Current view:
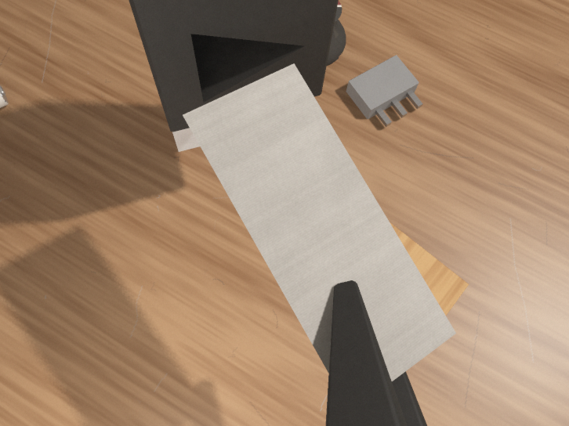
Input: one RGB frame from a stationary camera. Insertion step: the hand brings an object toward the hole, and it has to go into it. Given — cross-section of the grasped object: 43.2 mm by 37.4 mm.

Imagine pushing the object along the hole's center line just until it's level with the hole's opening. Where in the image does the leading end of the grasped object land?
(221, 63)
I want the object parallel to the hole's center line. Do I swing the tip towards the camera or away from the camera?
away
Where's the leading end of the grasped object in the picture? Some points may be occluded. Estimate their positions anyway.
(233, 101)
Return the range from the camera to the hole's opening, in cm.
22.2 cm
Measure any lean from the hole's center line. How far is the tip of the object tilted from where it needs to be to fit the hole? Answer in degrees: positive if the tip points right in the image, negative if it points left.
-12.9°
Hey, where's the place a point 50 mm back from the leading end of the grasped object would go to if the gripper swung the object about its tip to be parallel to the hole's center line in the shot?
(273, 236)
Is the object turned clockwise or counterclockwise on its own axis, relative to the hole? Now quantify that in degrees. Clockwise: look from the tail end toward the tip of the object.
counterclockwise, 19.8 degrees
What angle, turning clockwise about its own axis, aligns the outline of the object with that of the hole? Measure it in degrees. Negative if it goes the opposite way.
19.8
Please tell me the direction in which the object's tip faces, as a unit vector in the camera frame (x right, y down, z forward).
[-0.50, -0.86, 0.13]
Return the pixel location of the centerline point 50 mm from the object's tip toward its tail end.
(305, 227)
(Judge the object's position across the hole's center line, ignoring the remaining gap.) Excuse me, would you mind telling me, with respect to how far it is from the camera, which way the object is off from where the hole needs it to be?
Too near the camera
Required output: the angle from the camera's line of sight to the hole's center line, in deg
58.4 degrees
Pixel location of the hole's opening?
(234, 62)
